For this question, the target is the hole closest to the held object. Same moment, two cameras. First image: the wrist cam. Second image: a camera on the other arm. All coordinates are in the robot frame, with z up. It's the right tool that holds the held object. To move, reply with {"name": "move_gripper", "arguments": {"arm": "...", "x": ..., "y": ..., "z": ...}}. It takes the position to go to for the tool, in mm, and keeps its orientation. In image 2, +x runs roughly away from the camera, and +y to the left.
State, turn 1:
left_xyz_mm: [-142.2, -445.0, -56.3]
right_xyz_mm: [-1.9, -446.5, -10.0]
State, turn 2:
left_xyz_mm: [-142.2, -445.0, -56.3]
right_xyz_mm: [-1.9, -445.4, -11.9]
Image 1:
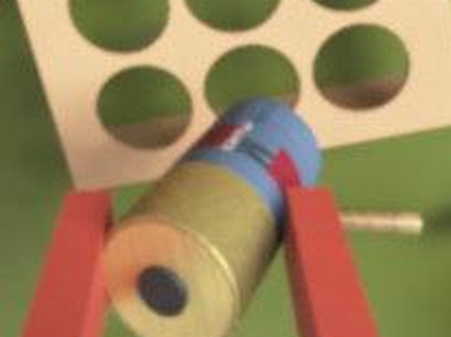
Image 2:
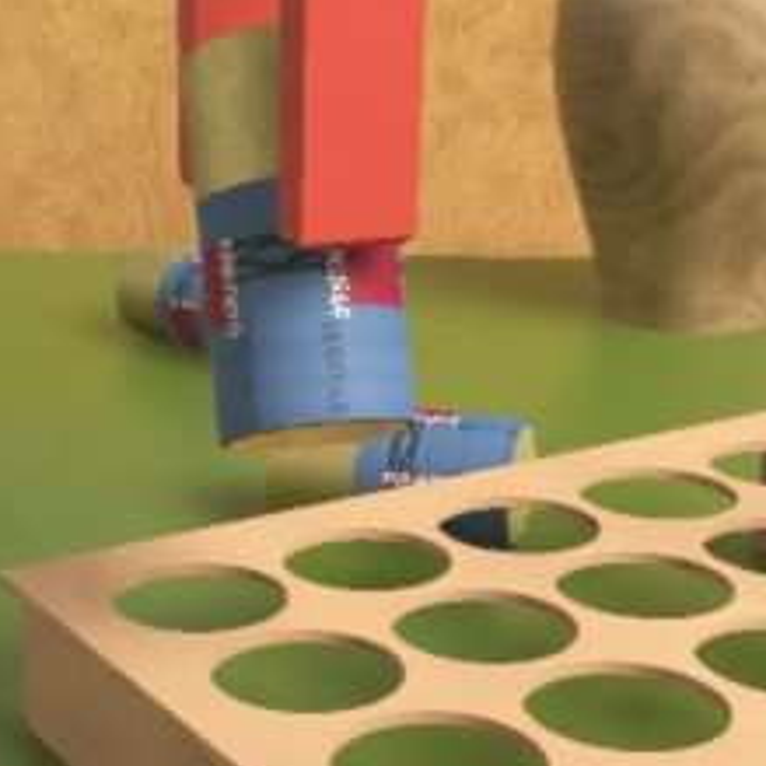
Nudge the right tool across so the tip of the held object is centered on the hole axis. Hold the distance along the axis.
{"name": "move_gripper", "arguments": {"arm": "right", "x": -1.8, "y": -444.4, "z": -11.9}}

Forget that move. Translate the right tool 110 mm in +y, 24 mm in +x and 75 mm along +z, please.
{"name": "move_gripper", "arguments": {"arm": "right", "x": 22.1, "y": -335.4, "z": 63.1}}
